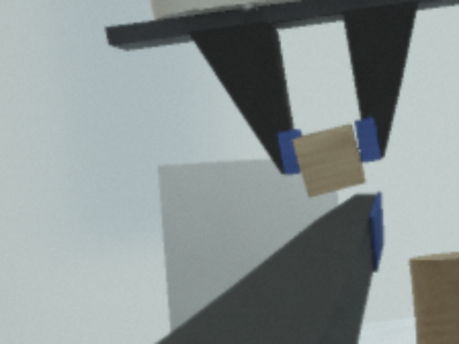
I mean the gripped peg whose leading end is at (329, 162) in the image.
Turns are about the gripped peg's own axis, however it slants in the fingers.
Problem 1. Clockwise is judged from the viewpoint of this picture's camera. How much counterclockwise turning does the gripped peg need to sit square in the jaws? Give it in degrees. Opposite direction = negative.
-5
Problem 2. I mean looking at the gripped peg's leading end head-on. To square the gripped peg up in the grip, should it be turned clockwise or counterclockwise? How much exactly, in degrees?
5 degrees clockwise
